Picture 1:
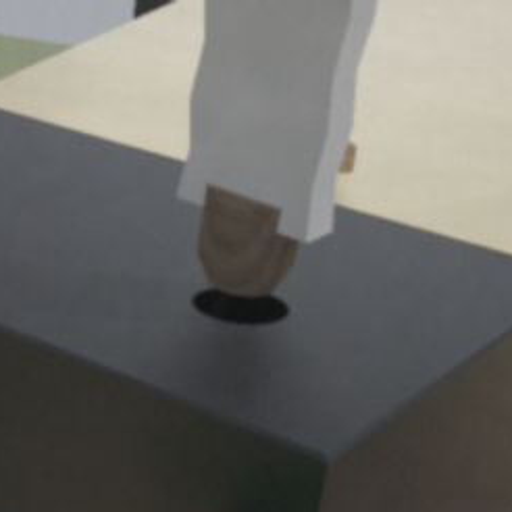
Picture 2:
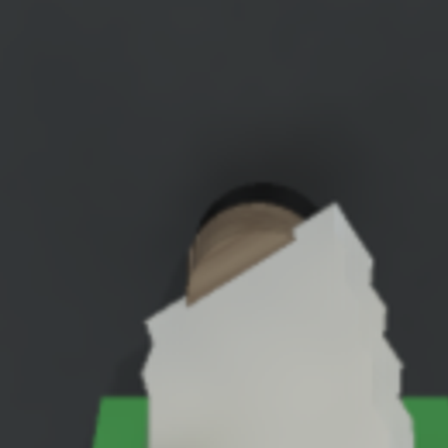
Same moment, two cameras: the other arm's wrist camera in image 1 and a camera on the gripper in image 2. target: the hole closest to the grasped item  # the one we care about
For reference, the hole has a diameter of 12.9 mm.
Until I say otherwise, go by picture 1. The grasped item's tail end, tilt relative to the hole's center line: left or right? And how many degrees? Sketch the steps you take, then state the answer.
Tip at x=241, y=281
30 mm back along its center line: x=281, y=44
If it were straight, that would be at x=273, y=41
The difference has a component of 8.4 px right
At about 8.55 px/mm, that's 8.4 / 8.55 = 1.0 mm
Its tail end leans asin(1.0 / 30) = 2° that way, so its tip points left
So: right, 2°

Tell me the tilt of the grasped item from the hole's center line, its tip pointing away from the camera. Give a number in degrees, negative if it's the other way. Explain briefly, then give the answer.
If it were straight, the grasped item would be seen about 69° from end-on
It's seen about 68° from end-on
Its tail end leans 69 - 68 = 1° toward the camera, so its tip points away from the camera
So: 1
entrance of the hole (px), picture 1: x=240, y=305
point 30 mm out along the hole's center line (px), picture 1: x=271, y=69
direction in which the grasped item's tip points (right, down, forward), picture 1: [-0.09, 0.84, 0.54]
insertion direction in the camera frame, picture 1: [-0.07, 0.85, 0.52]
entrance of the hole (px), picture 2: x=263, y=249
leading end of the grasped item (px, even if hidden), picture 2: x=255, y=259
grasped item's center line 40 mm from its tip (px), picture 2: x=271, y=423
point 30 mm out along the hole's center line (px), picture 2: x=261, y=367
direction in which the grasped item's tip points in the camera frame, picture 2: [-0.04, -0.34, 0.94]
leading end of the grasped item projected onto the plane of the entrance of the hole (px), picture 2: x=256, y=249
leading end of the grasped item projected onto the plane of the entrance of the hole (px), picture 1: x=238, y=303
